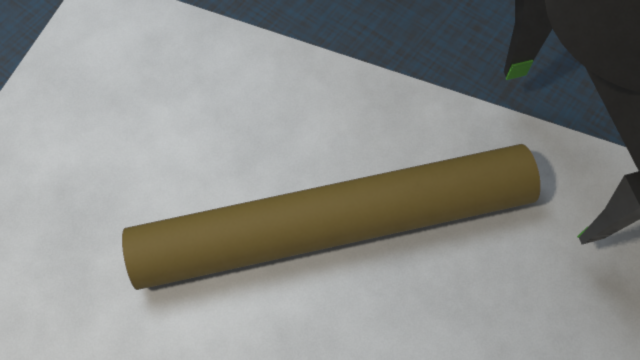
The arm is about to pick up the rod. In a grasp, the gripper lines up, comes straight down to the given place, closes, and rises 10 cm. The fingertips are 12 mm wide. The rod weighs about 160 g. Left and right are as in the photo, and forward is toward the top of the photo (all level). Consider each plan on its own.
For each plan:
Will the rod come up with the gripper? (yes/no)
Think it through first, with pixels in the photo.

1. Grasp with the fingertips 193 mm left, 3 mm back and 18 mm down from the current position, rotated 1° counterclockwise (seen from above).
Open fingertips: [172, 101] and [206, 250]
Their height above the table: 11 mm
Way in: a finger hits the rod at [210, 234].
Answer: no

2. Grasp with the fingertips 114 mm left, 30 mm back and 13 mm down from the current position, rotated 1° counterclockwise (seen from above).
Open fingertips: [309, 139] and [359, 300]
Their height above the table: 16 mm
Way in: clear.
The fingers overlap it by 16 mm from their tips.
Width at the pads: 32 mm
Once gripped, the pads press on it about 5° from head-on.
Weight: about 160 g
Center of mass: [333, 214], 1 mm horizontally from the middle of where it's gripped
The pads can hold that.
Answer: yes

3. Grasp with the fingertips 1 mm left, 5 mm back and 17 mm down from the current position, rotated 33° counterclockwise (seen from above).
Open fingertips: [471, 122] and [615, 228]
Their height above the table: 13 mm
Way in: clear.
The fingers overlap it by 19 mm from their tips.
They only catch its edge, so the first finger pushes it aside.
Answer: no

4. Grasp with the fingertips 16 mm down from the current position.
Open fingertips: [509, 93] and [576, 243]
Their height above the table: 13 mm
Way in: clear.
Between the pads: nothing. They close 4 mm to the side of it.
Answer: no

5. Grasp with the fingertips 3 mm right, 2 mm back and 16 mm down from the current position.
Open fingertips: [515, 96] and [583, 247]
Their height above the table: 13 mm
Way in: clear.
Between the pads: nothing. They close 7 mm to the side of it.
Answer: no
